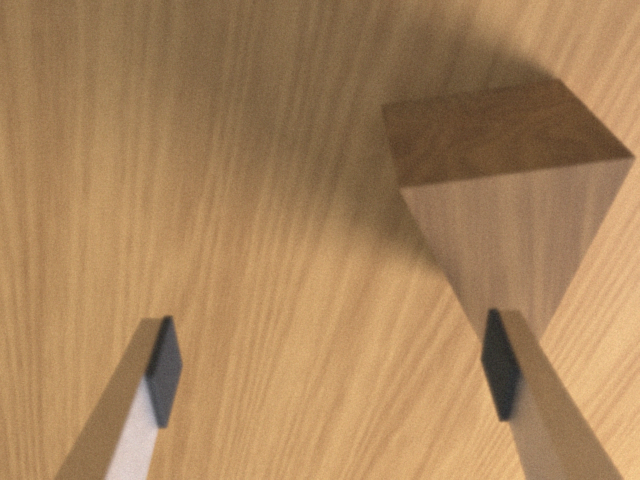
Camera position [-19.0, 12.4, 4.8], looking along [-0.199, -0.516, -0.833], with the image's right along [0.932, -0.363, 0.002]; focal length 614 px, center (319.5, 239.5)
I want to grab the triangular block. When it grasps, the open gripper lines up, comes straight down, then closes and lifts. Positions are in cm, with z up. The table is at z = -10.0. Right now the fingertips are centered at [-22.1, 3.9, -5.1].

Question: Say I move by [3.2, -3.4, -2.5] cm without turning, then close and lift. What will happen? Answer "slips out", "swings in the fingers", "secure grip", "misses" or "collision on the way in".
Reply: secure grip

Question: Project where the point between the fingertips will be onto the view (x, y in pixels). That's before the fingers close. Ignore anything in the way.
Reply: [485, 330]

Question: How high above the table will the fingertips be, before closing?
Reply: 2.4 cm

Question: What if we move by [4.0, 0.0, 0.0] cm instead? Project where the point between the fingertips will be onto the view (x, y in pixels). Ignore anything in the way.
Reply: [515, 283]

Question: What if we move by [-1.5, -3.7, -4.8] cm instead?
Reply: [325, 326]

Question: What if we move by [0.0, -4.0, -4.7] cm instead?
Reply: [373, 322]

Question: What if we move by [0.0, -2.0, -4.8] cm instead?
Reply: [351, 274]

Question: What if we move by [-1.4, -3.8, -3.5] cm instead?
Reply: [329, 357]

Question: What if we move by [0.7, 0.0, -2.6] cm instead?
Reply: [355, 258]
